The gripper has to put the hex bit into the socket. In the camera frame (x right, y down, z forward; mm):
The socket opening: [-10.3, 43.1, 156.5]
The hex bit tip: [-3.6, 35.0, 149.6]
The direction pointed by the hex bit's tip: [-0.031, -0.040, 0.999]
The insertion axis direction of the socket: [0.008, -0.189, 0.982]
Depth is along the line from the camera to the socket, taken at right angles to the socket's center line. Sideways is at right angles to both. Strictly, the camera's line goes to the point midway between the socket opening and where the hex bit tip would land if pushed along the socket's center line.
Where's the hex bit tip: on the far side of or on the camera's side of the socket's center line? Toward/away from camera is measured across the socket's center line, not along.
camera's side
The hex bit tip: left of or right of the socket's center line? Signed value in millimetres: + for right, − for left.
5.6
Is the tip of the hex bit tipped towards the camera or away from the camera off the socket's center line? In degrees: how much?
8.8° away
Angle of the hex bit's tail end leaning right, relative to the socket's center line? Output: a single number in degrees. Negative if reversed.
1.2
